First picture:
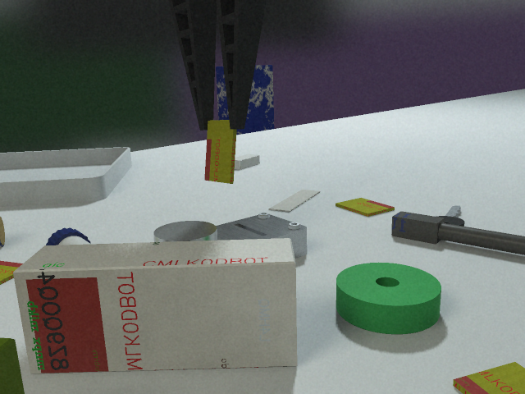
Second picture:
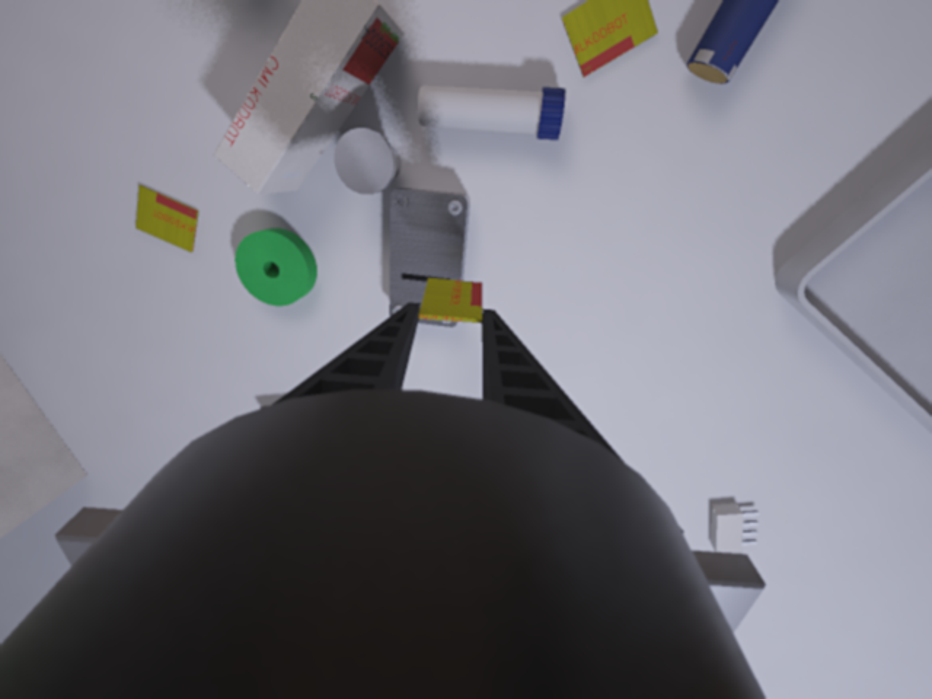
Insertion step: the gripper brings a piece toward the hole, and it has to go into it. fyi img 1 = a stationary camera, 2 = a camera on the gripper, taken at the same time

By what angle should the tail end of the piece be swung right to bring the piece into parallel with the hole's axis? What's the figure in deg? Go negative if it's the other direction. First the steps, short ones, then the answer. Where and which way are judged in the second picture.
Leading end at (455, 281)
30 mm back along its center line: (450, 316)
If it were straight, that would be at (445, 301)
The difference has a component of 5.3 px right
At about 2.61 px/mm, that's 5.3 / 2.61 = 2.0 mm
Its tail end leans asin(2.0 / 30) = 4° that way, so its leading end points left
Answer: -4

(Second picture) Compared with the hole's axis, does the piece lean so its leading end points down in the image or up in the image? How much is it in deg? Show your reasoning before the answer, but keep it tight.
Leading end at (455, 281)
30 mm back along its center line: (450, 316)
If it were straight, that would be at (445, 301)
The difference has a component of 14.8 px down in the image
At about 2.52 px/mm, that's 14.8 / 2.52 = 5.9 mm
Its tail end leans asin(5.9 / 30) = 11° that way, so its leading end points up in the image
Answer: Up, 11°

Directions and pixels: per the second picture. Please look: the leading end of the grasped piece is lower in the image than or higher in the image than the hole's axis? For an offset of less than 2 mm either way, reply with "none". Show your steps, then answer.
Leading end at (455, 281), hole at (425, 278)
Gap along the axis ≈ 23.3 mm
Pushed straight in, it lands at (461, 270)
Its miss has a component of 9.7 px up in the image
Scale that way ≈ 1.99 px/mm
Offset = 9.7 / 1.99 = 4.9 mm
Answer: Higher
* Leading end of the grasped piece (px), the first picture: (218, 181)
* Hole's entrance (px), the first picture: (250, 229)
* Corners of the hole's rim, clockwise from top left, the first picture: (233, 224), (238, 223), (267, 234), (262, 236)
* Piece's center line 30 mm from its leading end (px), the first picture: (221, 124)
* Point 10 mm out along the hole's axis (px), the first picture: (249, 210)
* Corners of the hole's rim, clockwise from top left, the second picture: (401, 272), (450, 278), (450, 284), (401, 279)
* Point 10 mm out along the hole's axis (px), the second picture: (421, 283)
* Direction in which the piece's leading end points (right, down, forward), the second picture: [0.04, -0.57, 0.82]
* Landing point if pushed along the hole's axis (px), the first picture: (220, 224)

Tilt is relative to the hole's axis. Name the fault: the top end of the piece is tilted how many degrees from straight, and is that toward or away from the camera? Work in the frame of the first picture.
10 degrees away from the camera
